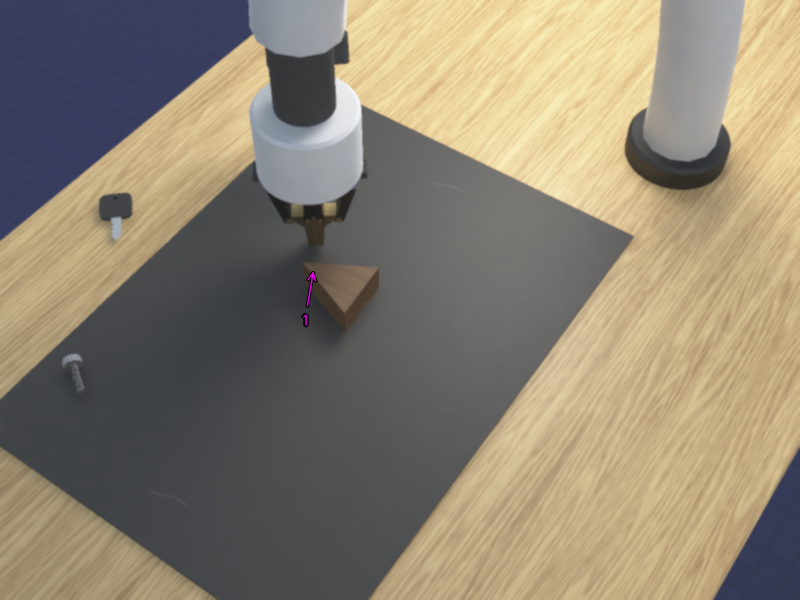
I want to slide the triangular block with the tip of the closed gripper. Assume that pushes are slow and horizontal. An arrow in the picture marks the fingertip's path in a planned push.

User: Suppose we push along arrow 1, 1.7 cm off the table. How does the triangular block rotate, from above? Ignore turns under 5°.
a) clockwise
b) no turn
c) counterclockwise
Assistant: a
